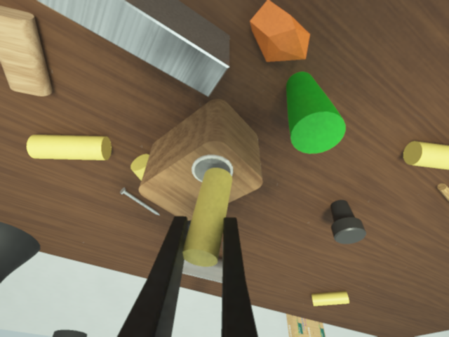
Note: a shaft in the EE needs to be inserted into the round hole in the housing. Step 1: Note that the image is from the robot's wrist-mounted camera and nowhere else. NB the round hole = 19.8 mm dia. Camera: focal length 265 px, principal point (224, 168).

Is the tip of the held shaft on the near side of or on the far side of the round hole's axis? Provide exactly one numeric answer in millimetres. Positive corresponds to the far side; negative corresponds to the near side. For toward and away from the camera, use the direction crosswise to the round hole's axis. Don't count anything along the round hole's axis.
+3.4
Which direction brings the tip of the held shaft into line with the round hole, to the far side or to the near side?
near side
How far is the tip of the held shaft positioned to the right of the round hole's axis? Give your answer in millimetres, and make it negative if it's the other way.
+3.3
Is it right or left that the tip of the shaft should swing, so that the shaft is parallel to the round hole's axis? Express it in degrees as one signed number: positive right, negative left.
-8
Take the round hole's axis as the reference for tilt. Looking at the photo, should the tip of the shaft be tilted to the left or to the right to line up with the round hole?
To the left.
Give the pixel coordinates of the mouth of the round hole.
(212, 171)
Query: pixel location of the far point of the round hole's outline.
(211, 183)
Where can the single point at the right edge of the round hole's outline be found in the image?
(230, 172)
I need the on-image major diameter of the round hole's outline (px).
36
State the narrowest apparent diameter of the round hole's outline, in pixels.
25
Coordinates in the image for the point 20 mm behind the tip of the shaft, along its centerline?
(211, 207)
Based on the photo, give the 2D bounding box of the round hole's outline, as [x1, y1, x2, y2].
[194, 158, 230, 183]
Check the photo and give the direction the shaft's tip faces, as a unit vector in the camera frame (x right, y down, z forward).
[0.15, -0.71, 0.69]
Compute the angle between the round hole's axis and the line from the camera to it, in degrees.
47
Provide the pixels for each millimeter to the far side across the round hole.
1.3
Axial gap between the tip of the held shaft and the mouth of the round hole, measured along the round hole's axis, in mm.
1.2 mm
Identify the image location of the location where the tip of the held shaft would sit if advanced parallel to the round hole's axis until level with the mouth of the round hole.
(218, 176)
